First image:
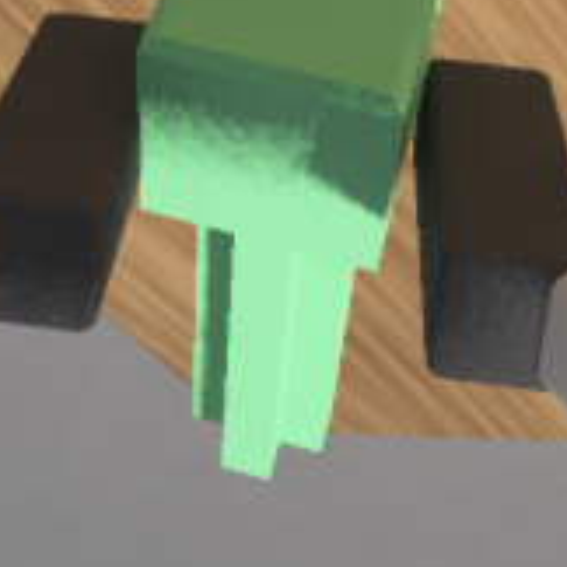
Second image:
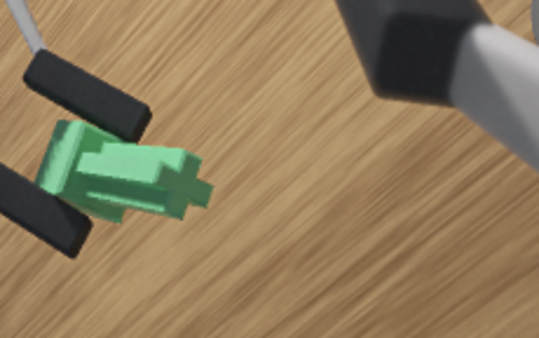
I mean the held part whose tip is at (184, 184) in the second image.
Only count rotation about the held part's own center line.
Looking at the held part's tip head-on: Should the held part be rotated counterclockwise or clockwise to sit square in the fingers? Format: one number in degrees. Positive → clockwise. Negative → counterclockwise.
9
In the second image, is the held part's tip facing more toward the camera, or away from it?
Toward
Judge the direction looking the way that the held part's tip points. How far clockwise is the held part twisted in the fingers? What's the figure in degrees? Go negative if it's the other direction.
9
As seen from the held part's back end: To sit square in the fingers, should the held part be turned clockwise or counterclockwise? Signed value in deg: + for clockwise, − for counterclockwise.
-9
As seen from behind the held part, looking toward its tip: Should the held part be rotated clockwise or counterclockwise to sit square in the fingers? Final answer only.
Counterclockwise
